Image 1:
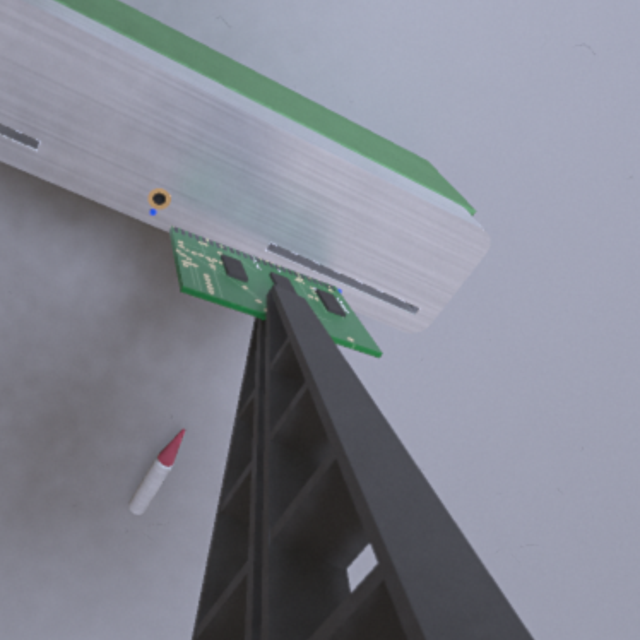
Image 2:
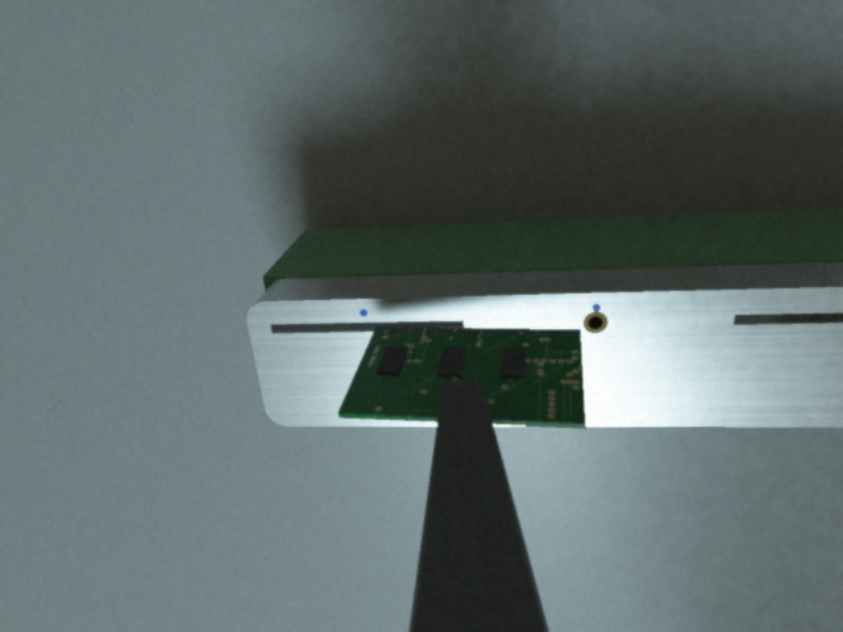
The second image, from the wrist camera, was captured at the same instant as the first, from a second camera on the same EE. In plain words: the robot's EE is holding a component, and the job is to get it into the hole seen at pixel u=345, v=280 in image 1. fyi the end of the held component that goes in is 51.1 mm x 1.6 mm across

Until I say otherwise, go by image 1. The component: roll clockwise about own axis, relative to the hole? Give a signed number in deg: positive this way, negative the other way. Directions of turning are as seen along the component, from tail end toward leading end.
-1
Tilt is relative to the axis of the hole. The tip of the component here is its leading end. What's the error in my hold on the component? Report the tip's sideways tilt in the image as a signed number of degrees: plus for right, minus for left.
-9°
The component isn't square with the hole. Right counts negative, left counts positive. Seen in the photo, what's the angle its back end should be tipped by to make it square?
9°
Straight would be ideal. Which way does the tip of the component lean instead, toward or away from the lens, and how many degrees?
Away from the lens, 2°
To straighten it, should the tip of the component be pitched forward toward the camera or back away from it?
The tip should be pitched forward toward the camera.
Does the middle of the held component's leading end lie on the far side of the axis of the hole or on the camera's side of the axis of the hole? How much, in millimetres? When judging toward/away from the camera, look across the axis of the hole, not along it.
18.7 mm to the camera's side
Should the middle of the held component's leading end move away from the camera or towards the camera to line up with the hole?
Away
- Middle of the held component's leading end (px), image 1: (256, 259)
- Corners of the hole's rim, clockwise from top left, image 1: (270, 243), (419, 308), (415, 314), (266, 250)
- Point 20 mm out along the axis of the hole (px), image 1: (361, 320)
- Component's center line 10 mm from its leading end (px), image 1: (264, 276)
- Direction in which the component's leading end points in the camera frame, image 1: [-0.18, -0.38, 0.91]
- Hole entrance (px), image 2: (365, 327)
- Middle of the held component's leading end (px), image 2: (475, 329)
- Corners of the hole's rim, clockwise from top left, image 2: (270, 324), (463, 320), (463, 329), (272, 333)
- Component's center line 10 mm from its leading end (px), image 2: (470, 353)
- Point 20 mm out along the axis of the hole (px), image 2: (349, 363)
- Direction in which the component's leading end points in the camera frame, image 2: [0.18, -0.53, 0.83]
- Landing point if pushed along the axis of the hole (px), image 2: (475, 318)
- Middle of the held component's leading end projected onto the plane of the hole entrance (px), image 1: (254, 247)
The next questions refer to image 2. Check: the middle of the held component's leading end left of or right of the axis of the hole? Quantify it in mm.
27.5 mm right
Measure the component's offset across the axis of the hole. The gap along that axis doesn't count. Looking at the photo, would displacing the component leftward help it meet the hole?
Yes
